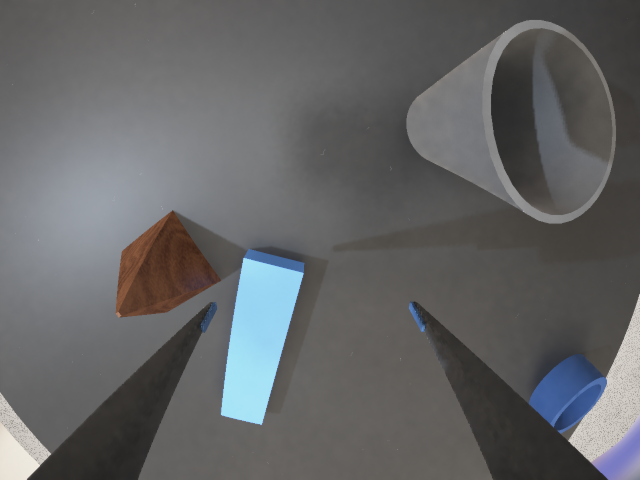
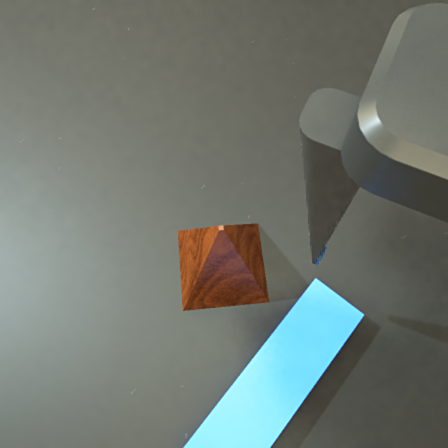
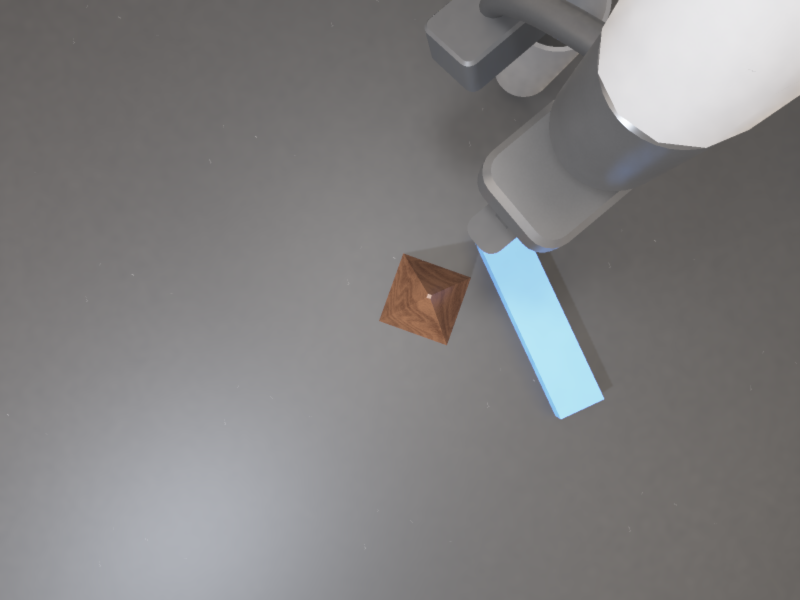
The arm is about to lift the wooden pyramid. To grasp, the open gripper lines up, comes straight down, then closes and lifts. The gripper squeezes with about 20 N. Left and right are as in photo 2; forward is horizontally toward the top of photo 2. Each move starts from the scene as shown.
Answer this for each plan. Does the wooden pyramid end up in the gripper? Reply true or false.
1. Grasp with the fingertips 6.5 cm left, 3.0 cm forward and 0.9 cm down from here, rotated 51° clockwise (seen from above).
false
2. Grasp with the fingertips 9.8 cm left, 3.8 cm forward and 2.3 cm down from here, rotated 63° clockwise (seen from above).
true
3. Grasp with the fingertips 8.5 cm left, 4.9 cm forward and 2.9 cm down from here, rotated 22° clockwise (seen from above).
false
